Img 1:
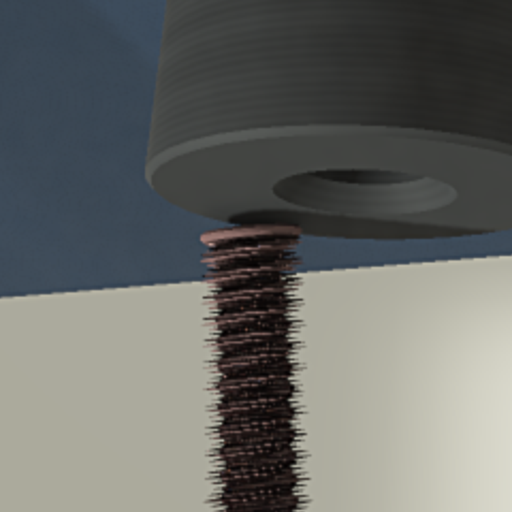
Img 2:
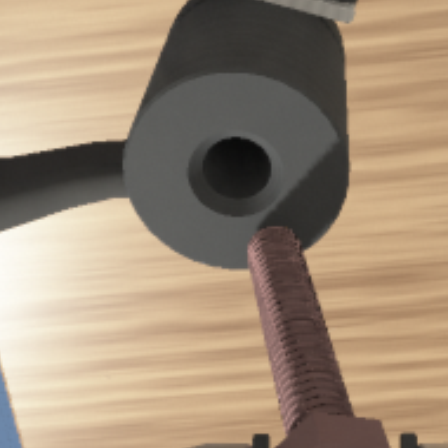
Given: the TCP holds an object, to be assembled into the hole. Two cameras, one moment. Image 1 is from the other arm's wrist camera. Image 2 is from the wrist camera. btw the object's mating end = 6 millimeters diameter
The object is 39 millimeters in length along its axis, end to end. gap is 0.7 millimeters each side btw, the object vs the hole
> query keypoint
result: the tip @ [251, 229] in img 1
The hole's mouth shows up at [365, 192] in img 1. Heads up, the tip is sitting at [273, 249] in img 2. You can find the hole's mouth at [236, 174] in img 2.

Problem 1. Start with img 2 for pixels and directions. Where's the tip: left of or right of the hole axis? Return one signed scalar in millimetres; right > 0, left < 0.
4.9

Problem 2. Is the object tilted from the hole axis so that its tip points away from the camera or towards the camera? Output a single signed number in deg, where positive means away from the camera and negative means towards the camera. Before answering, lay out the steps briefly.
Tip at [273, 249]
30 mm back along its center line: [319, 423]
If it were straight, that would be at [256, 442]
The difference has a component of 22.2 px towards the camera
At about 9.79 px/mm, that's 22.2 / 9.79 = 2.3 mm
Its back end leans asin(2.3 / 30) = 4° that way, so its tip points away from the camera
Final answer: 4

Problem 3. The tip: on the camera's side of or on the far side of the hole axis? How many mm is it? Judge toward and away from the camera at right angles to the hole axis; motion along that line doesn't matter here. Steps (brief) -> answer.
Img 2: tip at [273, 249], hole at [236, 174]
Img 1: tip at [251, 229], hole at [365, 192]
Let g be the gap along the axis, d the offset away from img 2's camera, and s the offset to the right in img 2
s ≈ 4.9 mm
In img 2 it looks 7.2 mm out along the axis: 0.47 g + 0.88 d - 0.04 s = 7.2
In img 1 it looks 2.3 mm out along the axis: 0.97 g + 0.07 d + 0.23 s = 2.3
Solving: g = 0.6 mm, d = 8.1 mm
Final answer: far side, 8.1 mm
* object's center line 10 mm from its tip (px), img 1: [256, 410]
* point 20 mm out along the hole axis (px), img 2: [218, 279]
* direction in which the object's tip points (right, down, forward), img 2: [-0.16, -0.33, 0.93]
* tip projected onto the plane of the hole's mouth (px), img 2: [273, 246]
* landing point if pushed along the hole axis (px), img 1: [252, 218]

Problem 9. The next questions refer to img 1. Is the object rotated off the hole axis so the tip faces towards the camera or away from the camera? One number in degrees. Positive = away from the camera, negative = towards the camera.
-8

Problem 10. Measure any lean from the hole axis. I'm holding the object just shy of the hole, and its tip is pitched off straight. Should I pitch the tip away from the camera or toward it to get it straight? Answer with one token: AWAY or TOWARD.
AWAY

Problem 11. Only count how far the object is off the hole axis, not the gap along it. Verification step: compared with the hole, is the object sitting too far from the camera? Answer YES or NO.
YES

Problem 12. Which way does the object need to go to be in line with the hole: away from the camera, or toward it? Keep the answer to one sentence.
It needs to go toward the camera.
